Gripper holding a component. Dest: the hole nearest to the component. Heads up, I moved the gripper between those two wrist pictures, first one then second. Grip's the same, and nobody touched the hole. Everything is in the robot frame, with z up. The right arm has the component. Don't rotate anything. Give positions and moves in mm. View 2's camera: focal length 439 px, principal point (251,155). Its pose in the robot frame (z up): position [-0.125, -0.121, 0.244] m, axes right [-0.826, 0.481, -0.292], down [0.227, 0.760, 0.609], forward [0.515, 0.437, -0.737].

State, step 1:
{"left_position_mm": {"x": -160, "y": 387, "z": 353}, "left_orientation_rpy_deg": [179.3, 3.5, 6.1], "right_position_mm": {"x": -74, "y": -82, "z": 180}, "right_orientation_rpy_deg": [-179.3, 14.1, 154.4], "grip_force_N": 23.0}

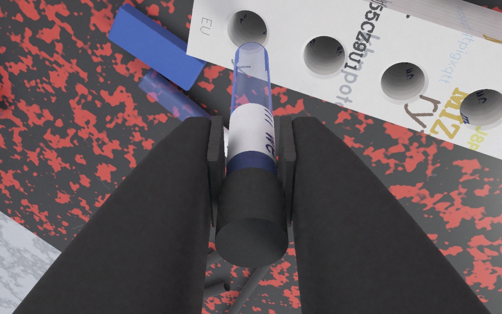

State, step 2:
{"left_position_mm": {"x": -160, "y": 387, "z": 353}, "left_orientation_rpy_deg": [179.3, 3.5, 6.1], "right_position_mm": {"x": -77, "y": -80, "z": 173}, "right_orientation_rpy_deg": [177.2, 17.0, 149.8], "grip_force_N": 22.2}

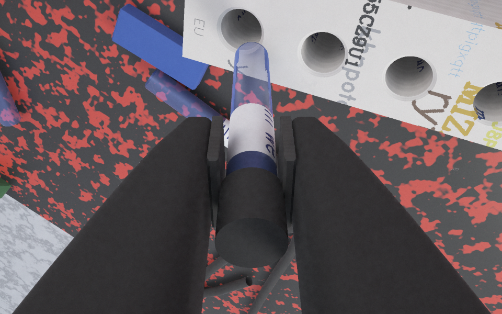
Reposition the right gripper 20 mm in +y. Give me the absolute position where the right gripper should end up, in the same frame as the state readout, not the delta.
{"x": -77, "y": -60, "z": 173}
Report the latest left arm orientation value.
[179.3, 3.5, 6.1]
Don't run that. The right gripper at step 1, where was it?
{"x": -74, "y": -82, "z": 180}
